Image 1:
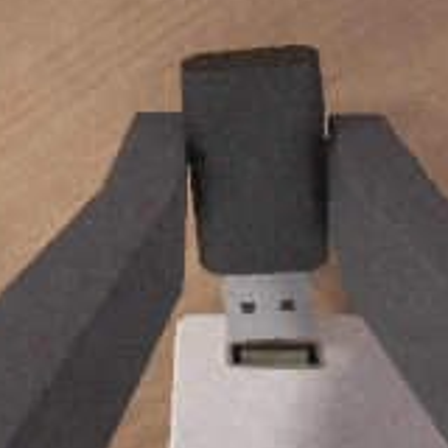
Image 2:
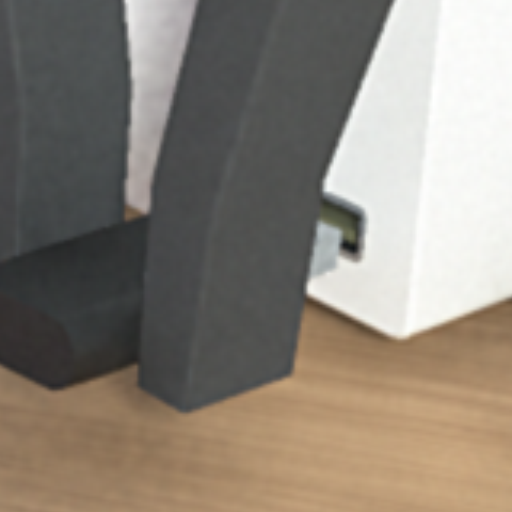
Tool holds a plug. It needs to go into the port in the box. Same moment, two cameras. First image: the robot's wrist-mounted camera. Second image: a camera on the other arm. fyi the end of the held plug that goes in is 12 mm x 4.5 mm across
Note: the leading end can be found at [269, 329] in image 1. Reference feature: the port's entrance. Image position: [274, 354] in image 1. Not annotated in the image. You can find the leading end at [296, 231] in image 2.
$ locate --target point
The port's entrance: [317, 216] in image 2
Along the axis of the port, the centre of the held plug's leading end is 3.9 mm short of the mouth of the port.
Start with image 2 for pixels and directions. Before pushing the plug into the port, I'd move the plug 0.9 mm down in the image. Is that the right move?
Not yet. That move goes the wrong way. Swing the plug's back end 4° farther from the camera, pivoting on its leading end. Shift the plug 0.9 mm up in the image. Then slide it straight in.
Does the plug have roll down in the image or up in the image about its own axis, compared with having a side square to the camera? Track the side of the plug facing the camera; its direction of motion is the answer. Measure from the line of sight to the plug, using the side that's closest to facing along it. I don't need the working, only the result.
down
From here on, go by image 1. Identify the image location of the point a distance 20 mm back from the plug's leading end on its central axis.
[260, 208]
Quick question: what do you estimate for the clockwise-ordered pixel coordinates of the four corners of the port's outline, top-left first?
[231, 342], [316, 343], [320, 365], [232, 364]
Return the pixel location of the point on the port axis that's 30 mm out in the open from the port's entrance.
[278, 167]
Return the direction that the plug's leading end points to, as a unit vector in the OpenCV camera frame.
[0.12, 0.91, 0.40]
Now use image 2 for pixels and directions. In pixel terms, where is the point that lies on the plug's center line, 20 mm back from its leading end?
[166, 277]
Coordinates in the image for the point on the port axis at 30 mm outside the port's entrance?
[104, 284]
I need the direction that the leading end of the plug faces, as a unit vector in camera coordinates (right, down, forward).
[0.65, -0.19, 0.74]
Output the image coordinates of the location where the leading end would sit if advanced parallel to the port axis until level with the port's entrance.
[322, 223]
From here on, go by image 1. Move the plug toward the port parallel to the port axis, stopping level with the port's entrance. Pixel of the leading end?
[268, 351]
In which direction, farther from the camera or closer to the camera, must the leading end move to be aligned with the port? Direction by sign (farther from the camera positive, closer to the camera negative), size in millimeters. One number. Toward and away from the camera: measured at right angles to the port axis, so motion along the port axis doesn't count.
-0.5
